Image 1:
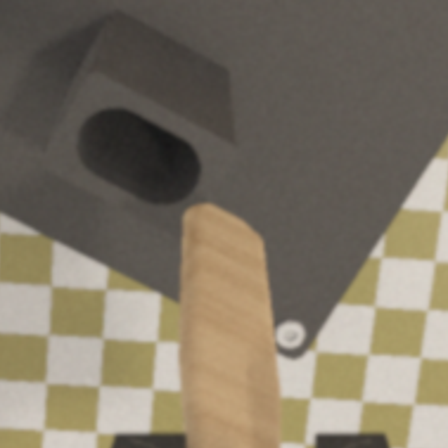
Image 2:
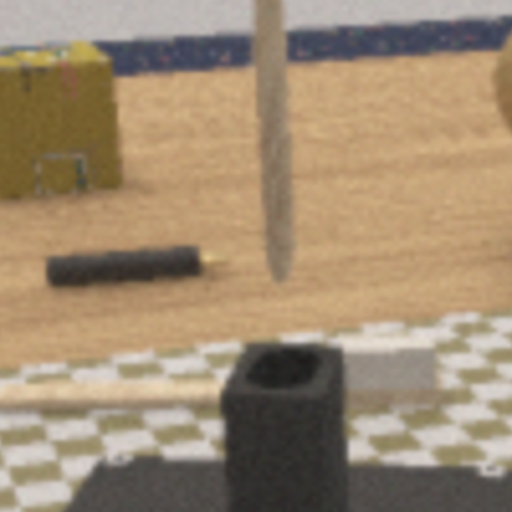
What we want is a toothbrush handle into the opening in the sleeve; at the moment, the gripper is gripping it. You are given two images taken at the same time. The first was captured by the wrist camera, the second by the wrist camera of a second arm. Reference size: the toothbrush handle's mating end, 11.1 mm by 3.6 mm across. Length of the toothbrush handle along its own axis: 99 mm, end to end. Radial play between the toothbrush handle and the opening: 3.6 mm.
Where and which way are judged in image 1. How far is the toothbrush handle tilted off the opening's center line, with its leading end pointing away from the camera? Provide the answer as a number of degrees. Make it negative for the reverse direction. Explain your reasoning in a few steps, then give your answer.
If it were straight, the toothbrush handle would be seen about 24° from end-on
It's seen about 24° from end-on
Its rear end leans 24 - 24 = 0°
=> 0
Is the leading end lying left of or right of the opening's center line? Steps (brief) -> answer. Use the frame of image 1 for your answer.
Leading end at [222, 219], opening at [139, 157]
Gap along the axis ≈ 11.1 mm
Pushed straight in, it lands at [221, 186]
Its miss has a component of 83.6 px right
Scale that way ≈ 7.11 px/mm
Offset = 83.6 / 7.11 = 11.8 mm
=> Right
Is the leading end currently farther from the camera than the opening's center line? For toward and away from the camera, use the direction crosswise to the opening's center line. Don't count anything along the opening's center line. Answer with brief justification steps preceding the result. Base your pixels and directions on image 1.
Image 1: leading end at [222, 219], opening at [139, 157]
Image 2: leading end at [282, 277], opening at [283, 368]
Let g be the gap along the axis, d the offset away from image 1's camera, and s the offset to the right in image 1
s ≈ 11.8 mm
In image 1 it looks 6.4 mm out along the axis: 0.36 g + 0.93 d - 0.1 s = 6.4
In image 2 it looks 14.6 mm out along the axis: 0.94 g + 0.09 d + 0.33 s = 14.6
Solving: g = 11.0 mm, d = 3.9 mm
=> Yes
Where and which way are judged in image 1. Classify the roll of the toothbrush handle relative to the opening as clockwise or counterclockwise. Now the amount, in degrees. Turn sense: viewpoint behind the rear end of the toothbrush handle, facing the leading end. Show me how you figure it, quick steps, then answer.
Across its leading end, its midline runs from [200, 207] to [244, 230]
Matched to the opening, that would run from [200, 207] to [244, 230]
So it's rolled about 0°
=> 0 degrees
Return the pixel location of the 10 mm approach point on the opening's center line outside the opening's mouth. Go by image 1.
[134, 184]
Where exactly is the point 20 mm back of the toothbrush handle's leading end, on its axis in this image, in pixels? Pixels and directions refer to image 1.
[226, 292]
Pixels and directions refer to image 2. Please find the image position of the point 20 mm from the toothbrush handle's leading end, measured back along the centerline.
[275, 152]
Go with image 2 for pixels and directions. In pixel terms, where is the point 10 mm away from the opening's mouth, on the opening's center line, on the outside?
[280, 307]
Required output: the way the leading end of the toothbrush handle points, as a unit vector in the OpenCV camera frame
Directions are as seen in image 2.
[0.00, 0.88, 0.48]
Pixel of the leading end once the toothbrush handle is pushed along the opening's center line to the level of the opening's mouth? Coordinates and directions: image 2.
[285, 342]
